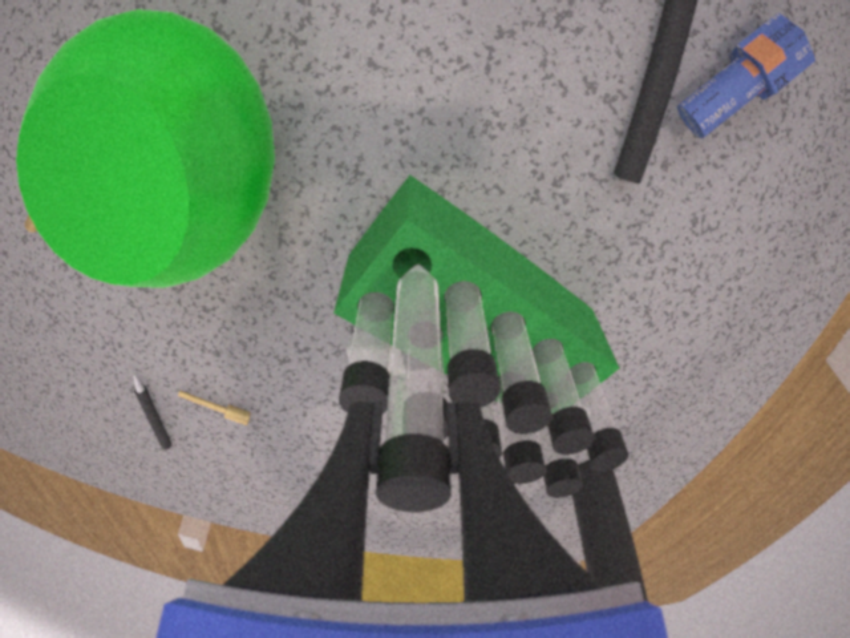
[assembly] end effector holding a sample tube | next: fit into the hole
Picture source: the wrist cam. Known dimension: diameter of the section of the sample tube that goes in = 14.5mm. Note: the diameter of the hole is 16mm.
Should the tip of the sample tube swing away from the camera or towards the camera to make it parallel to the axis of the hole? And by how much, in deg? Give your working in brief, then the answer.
Tip at (418, 269)
50 mm back along its center line: (416, 357)
If it were straight, that would be at (417, 358)
The difference has a component of 0.5 px towards the camera
At about 2.43 px/mm, that's 0.5 / 2.43 = 0.2 mm
Its tail end leans asin(0.2 / 50) = 0° that way
Final answer: 0°

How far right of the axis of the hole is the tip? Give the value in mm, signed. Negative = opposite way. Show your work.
Tip at (418, 269), hole at (412, 264)
Gap along the axis ≈ 5.5 mm
Pushed straight in, it lands at (418, 261)
Its miss has a component of 6.0 px right
Scale that way ≈ 2.5 px/mm
Offset = 6.0 / 2.5 = 2.4 mm
Final answer: 2.4
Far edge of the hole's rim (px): (411, 281)
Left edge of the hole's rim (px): (392, 264)
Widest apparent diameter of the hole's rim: 40 px
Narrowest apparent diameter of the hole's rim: 34 px
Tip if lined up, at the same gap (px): (411, 272)
